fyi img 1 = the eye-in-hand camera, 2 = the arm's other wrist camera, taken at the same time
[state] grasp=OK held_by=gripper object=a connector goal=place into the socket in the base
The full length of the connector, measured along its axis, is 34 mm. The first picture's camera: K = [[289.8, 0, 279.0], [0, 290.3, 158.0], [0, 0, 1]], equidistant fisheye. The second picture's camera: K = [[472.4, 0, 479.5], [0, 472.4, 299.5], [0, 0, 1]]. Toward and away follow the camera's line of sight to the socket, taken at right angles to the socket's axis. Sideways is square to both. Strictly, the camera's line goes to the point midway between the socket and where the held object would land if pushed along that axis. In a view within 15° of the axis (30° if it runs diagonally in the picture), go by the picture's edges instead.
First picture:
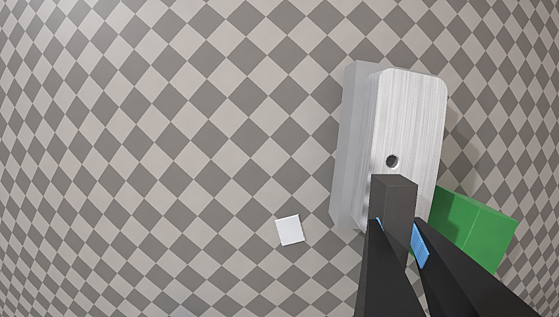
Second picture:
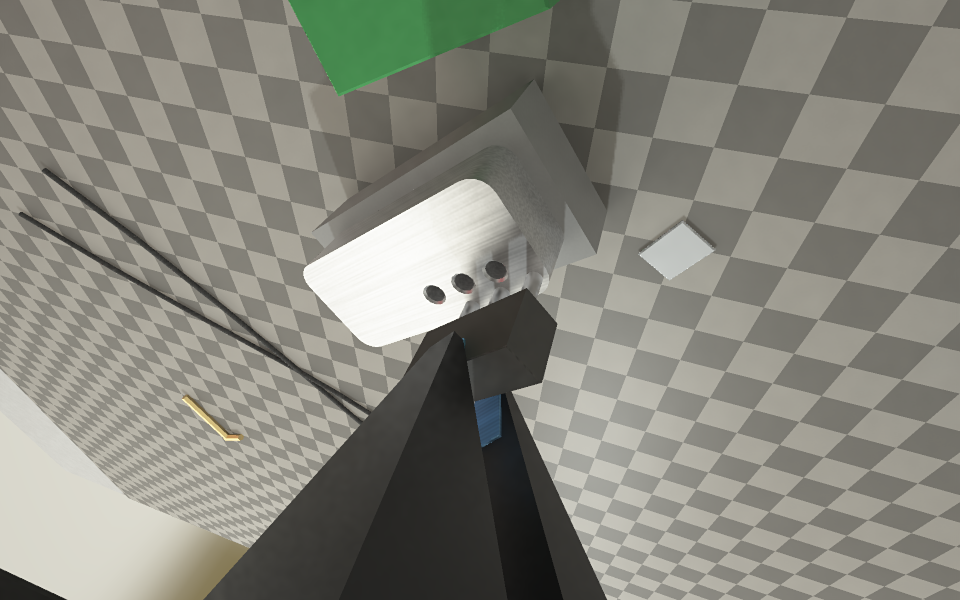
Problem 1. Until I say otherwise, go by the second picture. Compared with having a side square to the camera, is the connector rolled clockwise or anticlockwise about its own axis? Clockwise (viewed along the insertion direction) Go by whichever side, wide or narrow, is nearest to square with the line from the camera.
Clockwise
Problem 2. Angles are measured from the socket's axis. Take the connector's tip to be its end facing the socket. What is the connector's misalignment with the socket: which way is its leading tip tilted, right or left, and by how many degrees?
Left, 1.7 degrees
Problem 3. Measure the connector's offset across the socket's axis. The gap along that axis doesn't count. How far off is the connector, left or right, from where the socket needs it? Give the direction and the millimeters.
11.4 mm right
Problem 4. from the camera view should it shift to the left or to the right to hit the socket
to the left
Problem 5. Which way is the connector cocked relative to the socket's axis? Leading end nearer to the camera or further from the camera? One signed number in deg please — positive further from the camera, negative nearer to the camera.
-1.2
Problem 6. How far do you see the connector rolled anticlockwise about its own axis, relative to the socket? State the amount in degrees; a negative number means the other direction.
5.0
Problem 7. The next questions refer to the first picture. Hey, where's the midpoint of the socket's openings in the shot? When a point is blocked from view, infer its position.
[388, 186]
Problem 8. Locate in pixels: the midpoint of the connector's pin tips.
[372, 204]
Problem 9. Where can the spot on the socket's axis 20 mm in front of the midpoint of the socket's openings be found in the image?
[406, 198]
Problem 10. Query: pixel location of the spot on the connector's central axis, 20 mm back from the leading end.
[385, 219]
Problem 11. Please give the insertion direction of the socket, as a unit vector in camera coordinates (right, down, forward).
[-0.02, -0.17, 0.99]
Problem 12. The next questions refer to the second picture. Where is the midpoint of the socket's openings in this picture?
[463, 283]
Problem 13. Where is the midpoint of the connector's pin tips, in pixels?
[502, 293]
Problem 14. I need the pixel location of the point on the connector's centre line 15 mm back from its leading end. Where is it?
[487, 328]
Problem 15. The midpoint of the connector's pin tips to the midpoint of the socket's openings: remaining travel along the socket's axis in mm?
0.3 mm
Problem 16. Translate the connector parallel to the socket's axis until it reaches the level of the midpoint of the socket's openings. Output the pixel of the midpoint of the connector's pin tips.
[502, 292]
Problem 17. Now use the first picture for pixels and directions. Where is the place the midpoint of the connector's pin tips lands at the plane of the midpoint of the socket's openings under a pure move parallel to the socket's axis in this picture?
[372, 204]
